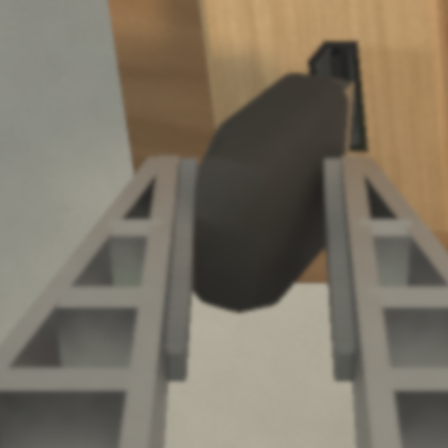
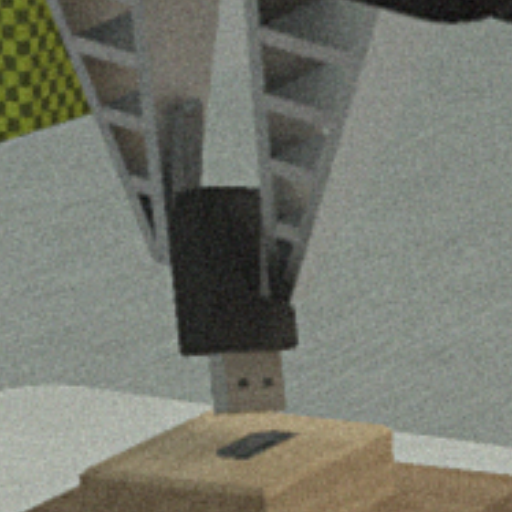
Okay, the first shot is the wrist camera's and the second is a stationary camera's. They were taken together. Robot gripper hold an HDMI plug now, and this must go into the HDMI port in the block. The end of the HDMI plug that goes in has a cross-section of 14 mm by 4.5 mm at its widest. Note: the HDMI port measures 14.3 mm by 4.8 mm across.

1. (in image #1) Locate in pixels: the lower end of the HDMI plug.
(333, 131)
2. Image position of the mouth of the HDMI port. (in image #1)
(337, 97)
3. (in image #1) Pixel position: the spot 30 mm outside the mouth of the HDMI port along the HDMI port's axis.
(304, 240)
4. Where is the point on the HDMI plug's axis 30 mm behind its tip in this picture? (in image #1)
(238, 223)
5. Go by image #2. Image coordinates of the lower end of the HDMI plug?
(246, 413)
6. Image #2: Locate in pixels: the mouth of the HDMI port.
(253, 444)
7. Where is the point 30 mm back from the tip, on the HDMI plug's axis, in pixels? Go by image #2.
(225, 211)
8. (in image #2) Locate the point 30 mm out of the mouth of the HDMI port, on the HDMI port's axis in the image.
(246, 246)
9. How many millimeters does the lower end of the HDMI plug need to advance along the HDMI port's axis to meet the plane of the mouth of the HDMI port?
5.2 mm
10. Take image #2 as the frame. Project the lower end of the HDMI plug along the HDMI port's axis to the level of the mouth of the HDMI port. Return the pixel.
(247, 447)
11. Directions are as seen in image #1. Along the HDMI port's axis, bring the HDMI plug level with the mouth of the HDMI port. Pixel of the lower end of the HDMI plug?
(338, 109)
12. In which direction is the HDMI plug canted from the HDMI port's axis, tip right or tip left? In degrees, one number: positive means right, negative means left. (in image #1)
15
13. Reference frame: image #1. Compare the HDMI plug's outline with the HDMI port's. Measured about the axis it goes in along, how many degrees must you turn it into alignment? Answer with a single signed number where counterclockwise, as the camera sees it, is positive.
+7 degrees
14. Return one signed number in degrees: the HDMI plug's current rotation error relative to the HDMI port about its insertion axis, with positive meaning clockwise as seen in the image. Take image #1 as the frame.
7
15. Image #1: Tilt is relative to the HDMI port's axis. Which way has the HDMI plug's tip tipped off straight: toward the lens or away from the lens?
Away from the lens, by 9°.
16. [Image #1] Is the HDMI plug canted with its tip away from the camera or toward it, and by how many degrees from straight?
Tip away from the camera, 9°
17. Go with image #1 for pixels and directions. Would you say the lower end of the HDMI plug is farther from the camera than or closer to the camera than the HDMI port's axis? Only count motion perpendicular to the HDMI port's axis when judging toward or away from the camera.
Farther
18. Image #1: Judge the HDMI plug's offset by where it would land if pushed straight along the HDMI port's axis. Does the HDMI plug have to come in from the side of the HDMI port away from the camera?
Yes
